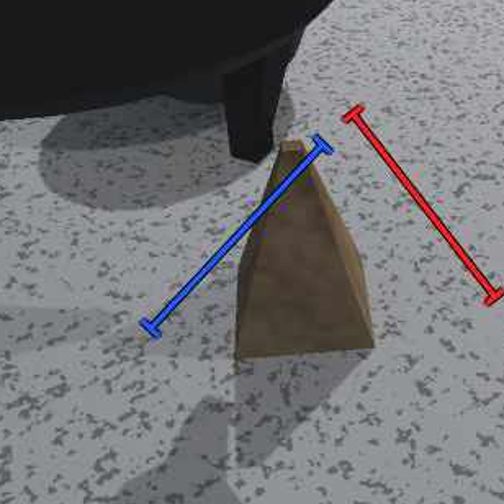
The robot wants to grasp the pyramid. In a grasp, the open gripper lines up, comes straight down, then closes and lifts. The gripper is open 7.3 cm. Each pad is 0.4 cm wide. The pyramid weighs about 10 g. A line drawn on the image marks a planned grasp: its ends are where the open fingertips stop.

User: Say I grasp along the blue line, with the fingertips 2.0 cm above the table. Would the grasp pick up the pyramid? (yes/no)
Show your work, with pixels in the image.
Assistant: Open fingertips: (150, 328) and (322, 144)
Way in: clear.
The fingers overlap it by 0.5 cm from their tips.
They meet a corner or a slope.
That's too steep for friction to hold.
Answer: no
